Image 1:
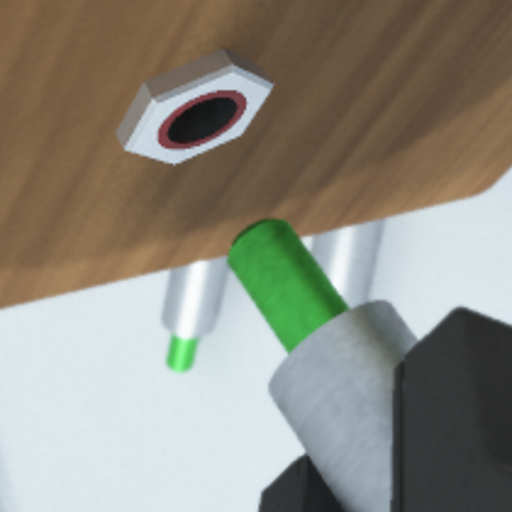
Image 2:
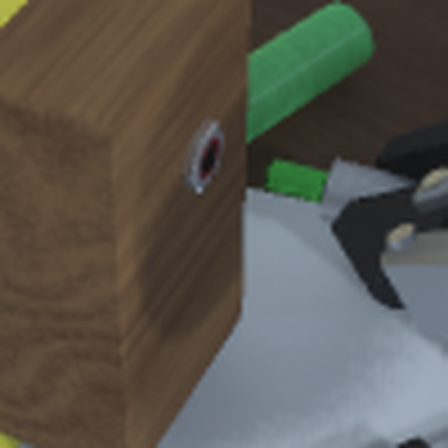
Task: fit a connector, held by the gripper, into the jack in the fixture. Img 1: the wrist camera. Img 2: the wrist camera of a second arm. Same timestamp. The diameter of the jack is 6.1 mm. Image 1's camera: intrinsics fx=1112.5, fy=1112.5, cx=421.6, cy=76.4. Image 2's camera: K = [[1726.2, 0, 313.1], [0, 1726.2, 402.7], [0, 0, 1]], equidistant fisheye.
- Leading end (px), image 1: [253, 235]
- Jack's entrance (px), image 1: [202, 120]
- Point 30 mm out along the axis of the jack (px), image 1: [379, 458]
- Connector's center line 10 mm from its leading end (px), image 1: [324, 338]
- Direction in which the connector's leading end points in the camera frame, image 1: [-0.58, -0.68, 0.45]
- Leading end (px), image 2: [267, 173]
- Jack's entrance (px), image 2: [209, 157]
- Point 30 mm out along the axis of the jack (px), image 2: [370, 210]
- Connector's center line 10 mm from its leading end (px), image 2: [324, 188]
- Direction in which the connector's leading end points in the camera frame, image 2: [-0.96, -0.27, 0.12]
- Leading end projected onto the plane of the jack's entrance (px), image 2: [209, 154]
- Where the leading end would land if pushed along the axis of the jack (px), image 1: [194, 121]
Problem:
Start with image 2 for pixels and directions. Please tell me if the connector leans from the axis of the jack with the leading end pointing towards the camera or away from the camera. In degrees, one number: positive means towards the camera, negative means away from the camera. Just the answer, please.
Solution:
+7
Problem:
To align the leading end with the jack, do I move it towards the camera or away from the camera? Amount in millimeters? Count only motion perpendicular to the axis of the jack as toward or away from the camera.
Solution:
0.6 mm away
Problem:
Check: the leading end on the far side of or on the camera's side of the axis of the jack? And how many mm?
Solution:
0.6 mm to the camera's side
